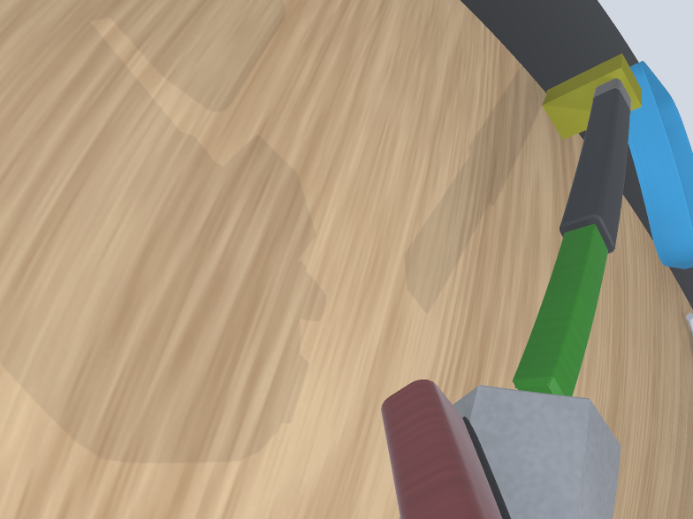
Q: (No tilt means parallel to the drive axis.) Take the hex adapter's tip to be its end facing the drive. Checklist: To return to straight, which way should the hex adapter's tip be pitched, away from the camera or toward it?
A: The tip should be pitched 3° away from the camera.

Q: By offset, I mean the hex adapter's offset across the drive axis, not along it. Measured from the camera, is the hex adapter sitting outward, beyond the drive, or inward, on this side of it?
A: Inward

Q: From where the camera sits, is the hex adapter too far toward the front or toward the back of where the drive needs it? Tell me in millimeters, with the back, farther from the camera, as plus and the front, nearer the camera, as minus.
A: -32 mm

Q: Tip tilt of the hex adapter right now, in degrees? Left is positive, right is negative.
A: +11°

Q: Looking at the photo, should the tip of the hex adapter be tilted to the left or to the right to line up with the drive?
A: To the right.
